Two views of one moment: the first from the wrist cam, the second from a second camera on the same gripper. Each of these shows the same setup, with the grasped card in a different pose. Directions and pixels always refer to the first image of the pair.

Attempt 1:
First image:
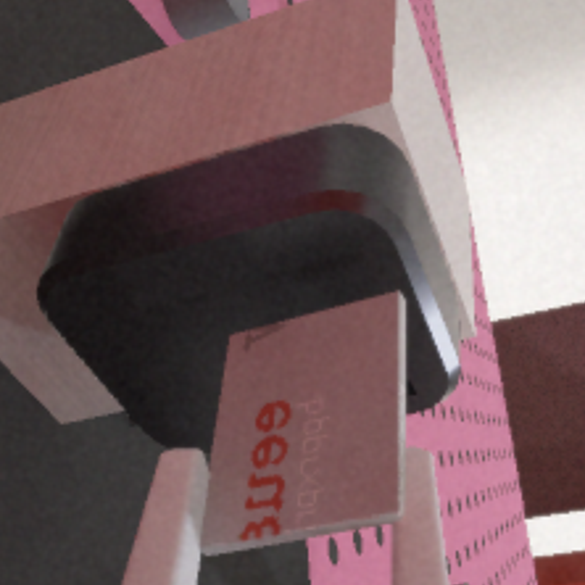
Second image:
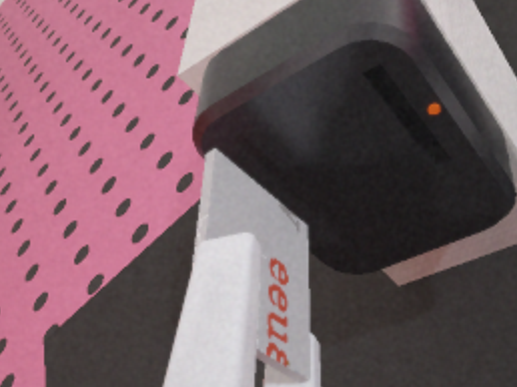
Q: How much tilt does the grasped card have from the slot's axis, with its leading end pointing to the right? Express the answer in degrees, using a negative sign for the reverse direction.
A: -2
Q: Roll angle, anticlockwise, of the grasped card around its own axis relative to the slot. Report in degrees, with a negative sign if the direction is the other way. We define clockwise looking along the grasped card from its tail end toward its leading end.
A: 2
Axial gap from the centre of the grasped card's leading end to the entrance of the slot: 8.8 mm

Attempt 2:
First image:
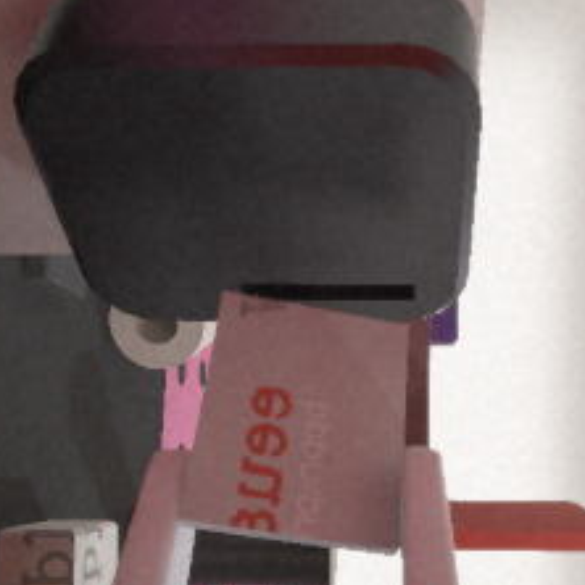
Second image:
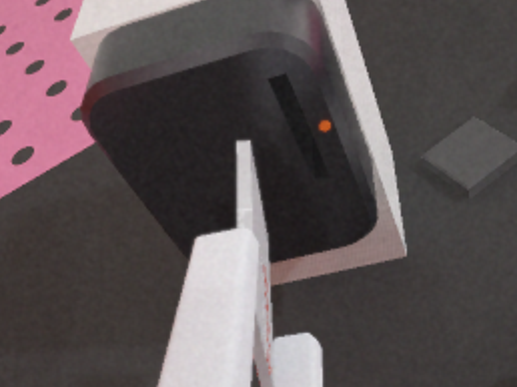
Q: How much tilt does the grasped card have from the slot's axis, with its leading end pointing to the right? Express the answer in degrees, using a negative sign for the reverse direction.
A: 1
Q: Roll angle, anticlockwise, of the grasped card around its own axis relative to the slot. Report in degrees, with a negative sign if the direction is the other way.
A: -14
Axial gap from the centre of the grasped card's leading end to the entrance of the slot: 12.4 mm

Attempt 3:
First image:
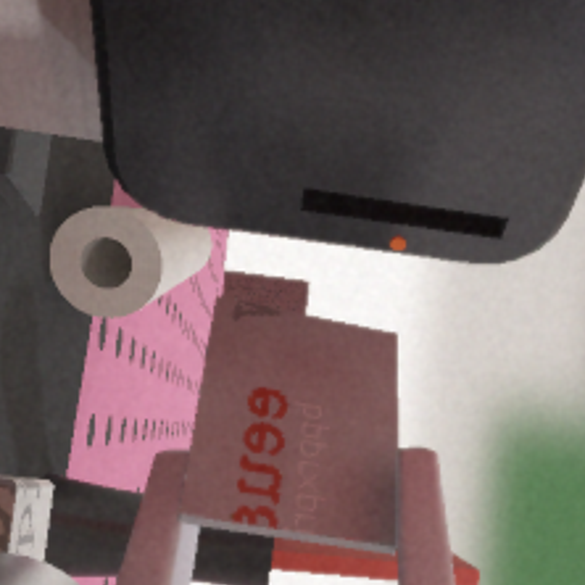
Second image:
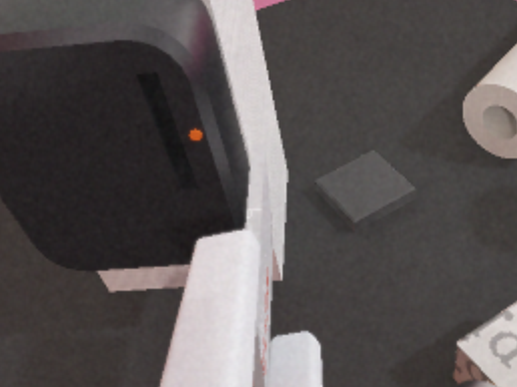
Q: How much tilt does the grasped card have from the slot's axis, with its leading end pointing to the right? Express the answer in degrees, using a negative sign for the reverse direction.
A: 0
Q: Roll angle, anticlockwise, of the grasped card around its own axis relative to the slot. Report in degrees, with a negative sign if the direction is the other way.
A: -6
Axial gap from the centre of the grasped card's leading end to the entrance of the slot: 5.5 mm

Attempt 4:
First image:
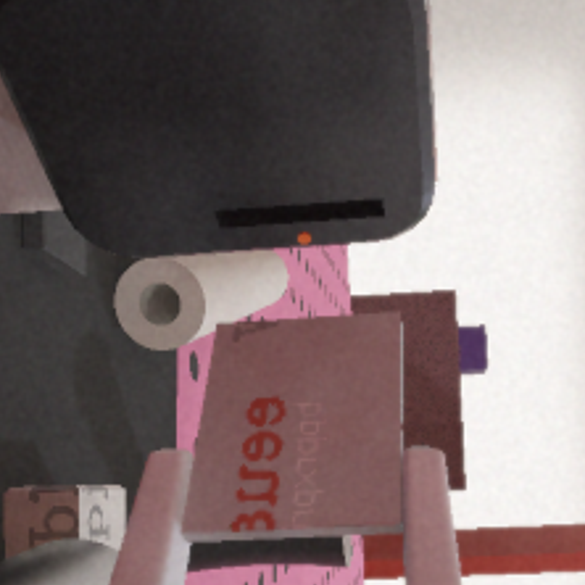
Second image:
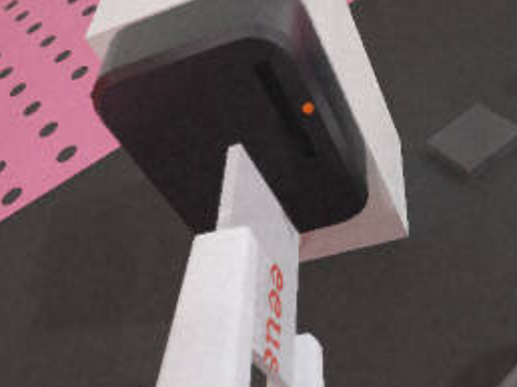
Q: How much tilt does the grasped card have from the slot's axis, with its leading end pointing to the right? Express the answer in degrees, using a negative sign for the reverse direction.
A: 0
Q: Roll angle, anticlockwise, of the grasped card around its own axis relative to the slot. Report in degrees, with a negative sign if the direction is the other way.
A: 0
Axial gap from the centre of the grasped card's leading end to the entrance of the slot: 24.5 mm

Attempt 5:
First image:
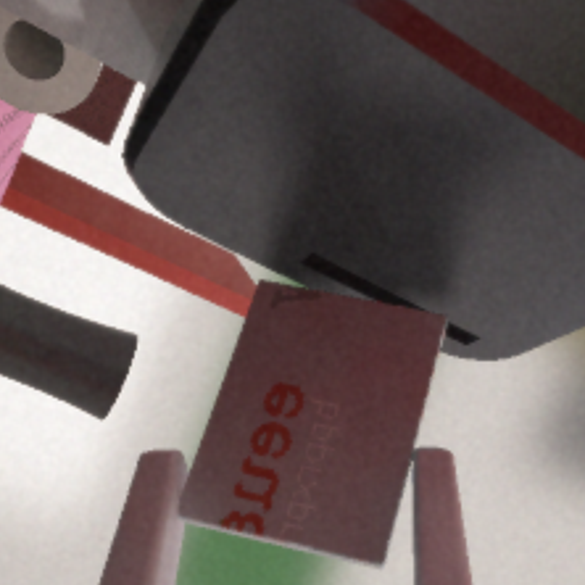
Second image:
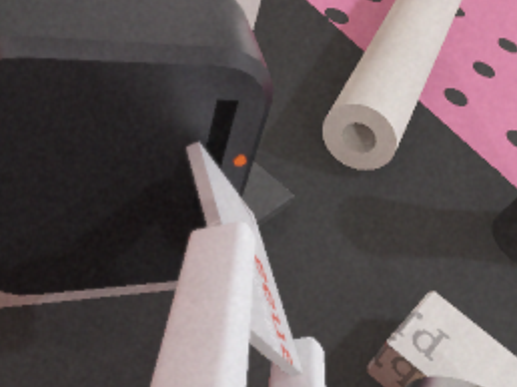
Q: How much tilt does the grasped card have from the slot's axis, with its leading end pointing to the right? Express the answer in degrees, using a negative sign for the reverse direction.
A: 3
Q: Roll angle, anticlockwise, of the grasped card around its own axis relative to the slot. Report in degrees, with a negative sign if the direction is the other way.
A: 35
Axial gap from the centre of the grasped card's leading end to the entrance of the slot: 1.0 mm
